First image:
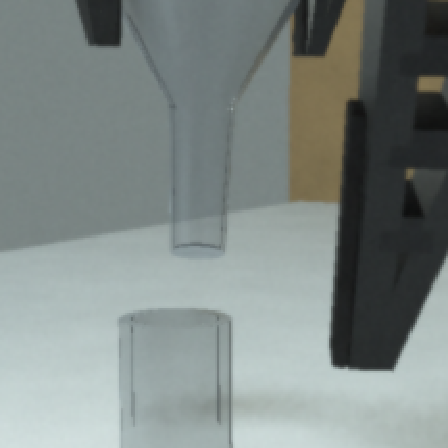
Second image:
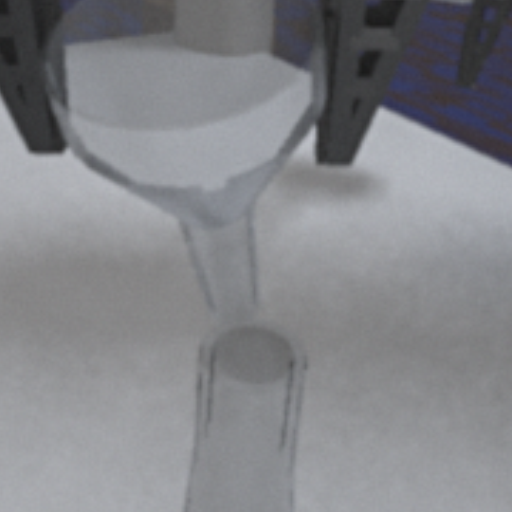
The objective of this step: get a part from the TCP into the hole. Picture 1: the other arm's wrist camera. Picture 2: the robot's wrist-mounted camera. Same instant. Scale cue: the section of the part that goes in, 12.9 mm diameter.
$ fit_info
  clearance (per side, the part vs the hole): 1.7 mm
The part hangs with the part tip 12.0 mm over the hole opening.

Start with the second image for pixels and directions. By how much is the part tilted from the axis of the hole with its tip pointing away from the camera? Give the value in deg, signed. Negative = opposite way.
20

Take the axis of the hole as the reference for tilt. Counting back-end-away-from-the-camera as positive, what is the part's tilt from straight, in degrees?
-20 degrees

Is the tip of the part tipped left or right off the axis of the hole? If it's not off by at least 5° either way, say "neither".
Right

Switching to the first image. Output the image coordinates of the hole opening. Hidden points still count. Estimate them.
(175, 318)

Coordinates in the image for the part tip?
(197, 253)

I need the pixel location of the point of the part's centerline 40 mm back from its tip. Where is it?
(203, 51)

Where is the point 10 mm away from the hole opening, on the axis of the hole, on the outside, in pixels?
(174, 265)

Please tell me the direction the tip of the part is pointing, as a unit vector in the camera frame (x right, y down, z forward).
[-0.03, 0.98, -0.22]

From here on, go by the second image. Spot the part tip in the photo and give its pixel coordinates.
(233, 301)

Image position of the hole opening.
(253, 353)

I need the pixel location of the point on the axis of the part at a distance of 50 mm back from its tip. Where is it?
(194, 101)

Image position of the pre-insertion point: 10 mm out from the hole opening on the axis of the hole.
(257, 311)

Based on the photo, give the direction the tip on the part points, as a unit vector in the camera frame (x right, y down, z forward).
[0.10, 0.74, 0.66]

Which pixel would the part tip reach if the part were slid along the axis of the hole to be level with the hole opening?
(229, 352)

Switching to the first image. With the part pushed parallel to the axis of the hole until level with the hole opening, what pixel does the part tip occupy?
(197, 316)

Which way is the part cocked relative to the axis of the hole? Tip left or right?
Left
